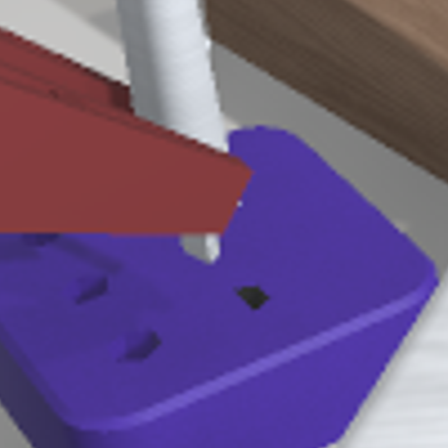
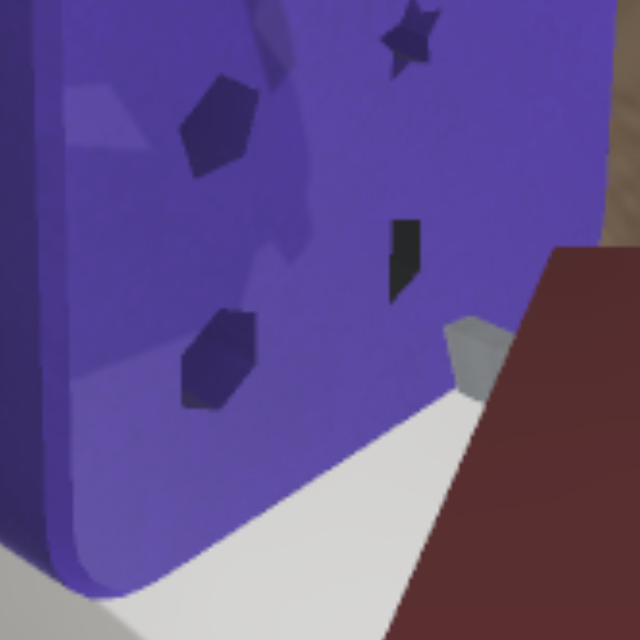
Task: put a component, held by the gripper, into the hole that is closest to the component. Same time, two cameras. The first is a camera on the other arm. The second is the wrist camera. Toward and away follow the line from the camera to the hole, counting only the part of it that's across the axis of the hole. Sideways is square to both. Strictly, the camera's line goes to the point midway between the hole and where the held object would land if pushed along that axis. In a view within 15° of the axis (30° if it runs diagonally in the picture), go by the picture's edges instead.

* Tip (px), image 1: (204, 253)
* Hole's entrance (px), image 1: (254, 296)
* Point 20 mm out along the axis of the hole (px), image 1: (230, 160)
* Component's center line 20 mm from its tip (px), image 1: (176, 108)
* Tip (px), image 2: (461, 347)
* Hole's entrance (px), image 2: (405, 254)
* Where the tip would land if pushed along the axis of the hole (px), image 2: (347, 290)
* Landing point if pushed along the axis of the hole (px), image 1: (215, 312)
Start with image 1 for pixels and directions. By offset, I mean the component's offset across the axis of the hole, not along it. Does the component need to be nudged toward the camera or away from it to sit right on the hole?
Away from it
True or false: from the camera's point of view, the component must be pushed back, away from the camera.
True
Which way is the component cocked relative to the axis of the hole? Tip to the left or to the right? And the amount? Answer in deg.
0°
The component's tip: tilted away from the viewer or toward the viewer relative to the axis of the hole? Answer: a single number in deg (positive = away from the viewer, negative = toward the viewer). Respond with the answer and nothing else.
-3
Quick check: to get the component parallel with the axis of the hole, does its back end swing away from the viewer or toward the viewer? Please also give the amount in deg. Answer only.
3° toward
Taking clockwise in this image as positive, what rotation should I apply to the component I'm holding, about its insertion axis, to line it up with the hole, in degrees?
+14°
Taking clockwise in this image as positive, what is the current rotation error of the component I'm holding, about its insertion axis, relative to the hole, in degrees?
-14°
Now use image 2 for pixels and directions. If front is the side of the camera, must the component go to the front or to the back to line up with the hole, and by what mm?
To the back, 3.8 mm.
